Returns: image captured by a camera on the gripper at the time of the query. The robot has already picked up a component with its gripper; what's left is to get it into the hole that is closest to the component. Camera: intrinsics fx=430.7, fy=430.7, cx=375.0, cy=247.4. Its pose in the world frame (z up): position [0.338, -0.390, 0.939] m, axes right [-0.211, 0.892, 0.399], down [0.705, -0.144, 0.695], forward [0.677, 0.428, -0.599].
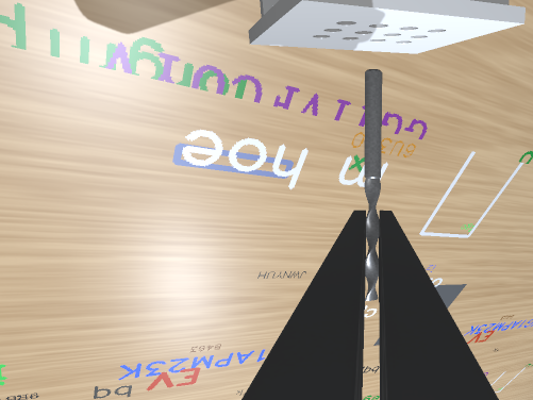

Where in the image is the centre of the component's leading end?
(373, 70)
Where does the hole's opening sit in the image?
(378, 26)
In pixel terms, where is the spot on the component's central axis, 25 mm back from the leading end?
(372, 171)
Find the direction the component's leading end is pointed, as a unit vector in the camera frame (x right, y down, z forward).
[0.01, -0.99, -0.17]
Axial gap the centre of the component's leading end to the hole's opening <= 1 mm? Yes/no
No
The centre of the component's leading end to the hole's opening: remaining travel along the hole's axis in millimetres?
10 mm
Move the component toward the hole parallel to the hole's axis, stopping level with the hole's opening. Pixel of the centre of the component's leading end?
(372, 27)
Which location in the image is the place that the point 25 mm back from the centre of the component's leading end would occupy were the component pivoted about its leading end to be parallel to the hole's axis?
(375, 170)
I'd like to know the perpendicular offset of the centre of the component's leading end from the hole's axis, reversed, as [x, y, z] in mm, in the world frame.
[-1.0, 0.6, 1.8]
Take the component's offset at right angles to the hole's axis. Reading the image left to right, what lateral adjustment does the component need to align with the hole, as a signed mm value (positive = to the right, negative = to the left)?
+1 mm
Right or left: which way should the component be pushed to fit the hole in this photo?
It should be pushed to the right.
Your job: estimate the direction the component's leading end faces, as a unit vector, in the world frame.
[-0.81, 0.08, -0.58]
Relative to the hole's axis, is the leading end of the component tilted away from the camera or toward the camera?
Away
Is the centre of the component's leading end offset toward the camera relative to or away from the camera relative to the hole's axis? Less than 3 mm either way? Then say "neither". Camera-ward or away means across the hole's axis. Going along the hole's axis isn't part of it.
neither
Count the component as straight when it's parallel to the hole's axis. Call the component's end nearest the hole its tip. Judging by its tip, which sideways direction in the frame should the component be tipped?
Left
